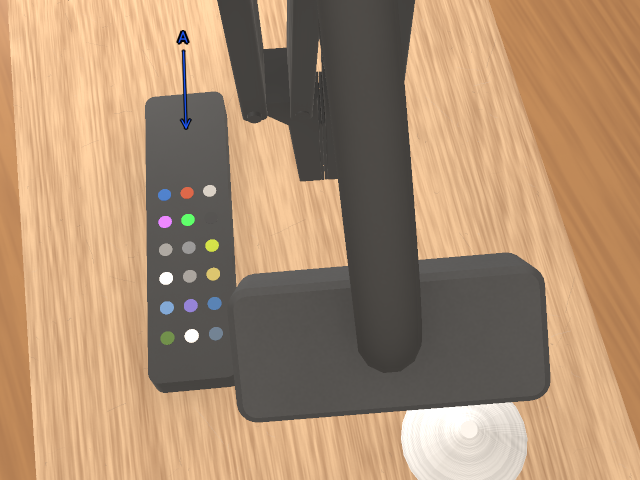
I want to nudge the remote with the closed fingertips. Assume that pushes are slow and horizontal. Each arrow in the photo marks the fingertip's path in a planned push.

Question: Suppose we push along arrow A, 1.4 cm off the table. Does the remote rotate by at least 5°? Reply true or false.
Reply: false
